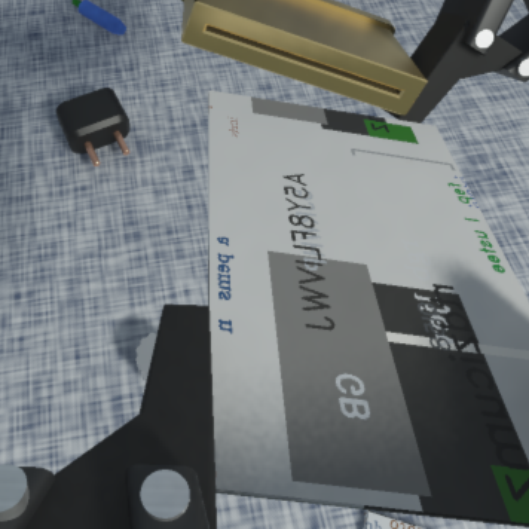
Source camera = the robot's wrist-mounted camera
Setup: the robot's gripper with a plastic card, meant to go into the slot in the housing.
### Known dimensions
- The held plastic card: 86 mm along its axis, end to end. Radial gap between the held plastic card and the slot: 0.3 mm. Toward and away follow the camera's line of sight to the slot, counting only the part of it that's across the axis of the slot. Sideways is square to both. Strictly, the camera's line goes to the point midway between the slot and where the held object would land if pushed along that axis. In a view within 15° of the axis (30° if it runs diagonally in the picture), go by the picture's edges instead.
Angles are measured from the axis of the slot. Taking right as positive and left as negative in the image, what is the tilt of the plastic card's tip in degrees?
2°
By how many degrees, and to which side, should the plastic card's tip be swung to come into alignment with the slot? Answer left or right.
2 degrees, left
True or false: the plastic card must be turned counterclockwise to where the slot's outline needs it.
False
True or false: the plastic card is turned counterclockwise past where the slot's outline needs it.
True
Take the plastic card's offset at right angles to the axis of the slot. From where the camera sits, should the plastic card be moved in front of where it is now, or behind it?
in front
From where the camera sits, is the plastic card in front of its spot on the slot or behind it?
behind
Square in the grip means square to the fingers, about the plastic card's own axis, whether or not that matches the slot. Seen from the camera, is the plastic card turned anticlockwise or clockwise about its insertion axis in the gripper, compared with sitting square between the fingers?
Clockwise
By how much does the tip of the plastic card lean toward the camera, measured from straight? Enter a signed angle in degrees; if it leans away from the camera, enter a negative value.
4°
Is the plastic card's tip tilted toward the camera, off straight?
Yes.
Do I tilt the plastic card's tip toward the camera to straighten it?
No.
